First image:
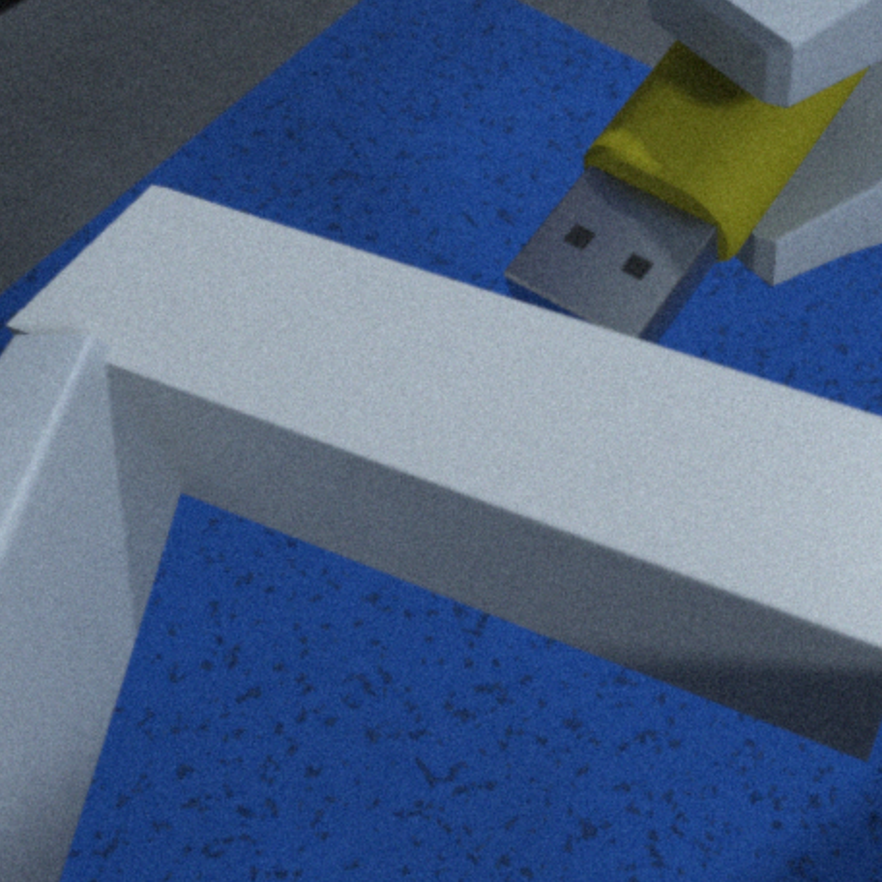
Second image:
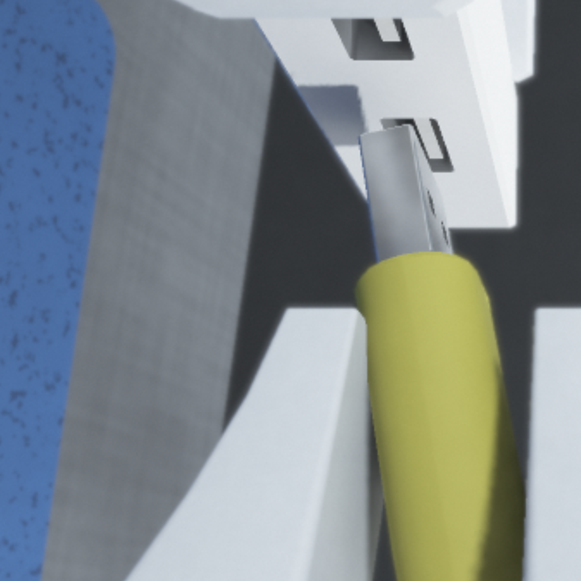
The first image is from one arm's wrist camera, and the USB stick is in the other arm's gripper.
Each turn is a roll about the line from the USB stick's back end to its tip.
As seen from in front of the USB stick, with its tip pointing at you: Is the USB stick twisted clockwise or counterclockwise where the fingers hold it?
Clockwise

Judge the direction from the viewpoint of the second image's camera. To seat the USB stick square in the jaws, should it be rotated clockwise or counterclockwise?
Clockwise

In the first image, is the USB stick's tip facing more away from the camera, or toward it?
Toward

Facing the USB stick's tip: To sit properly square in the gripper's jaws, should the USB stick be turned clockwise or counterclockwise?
Counterclockwise

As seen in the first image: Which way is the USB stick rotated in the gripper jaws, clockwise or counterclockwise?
Clockwise
